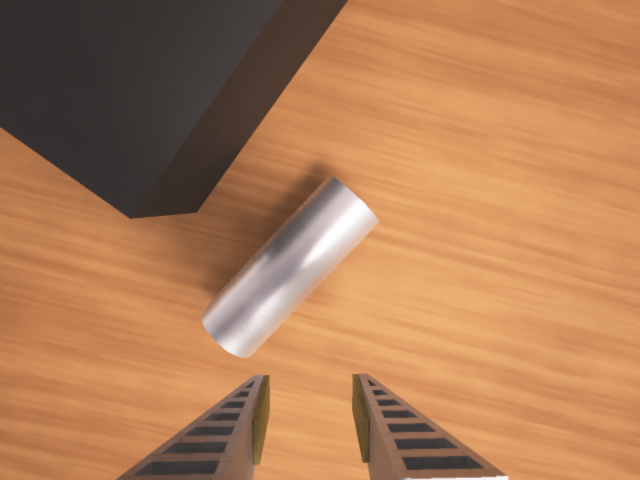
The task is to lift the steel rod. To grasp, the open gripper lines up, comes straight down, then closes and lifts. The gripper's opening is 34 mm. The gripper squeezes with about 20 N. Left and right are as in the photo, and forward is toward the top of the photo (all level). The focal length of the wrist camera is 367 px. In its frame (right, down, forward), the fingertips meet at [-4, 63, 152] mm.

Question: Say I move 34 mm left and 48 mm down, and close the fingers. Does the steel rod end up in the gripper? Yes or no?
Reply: No

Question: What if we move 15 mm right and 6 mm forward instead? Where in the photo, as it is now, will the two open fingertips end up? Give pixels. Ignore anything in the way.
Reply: [307, 379] and [389, 378]

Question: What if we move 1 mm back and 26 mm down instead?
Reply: [276, 367] and [346, 366]

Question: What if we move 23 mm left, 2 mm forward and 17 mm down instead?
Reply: [224, 370] and [298, 369]

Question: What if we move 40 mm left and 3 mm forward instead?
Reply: [172, 387] and [256, 386]

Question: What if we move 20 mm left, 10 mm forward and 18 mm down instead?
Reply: [229, 351] and [303, 350]

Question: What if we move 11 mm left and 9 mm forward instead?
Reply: [241, 373] and [324, 372]

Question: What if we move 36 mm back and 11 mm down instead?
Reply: [273, 457] and [348, 456]
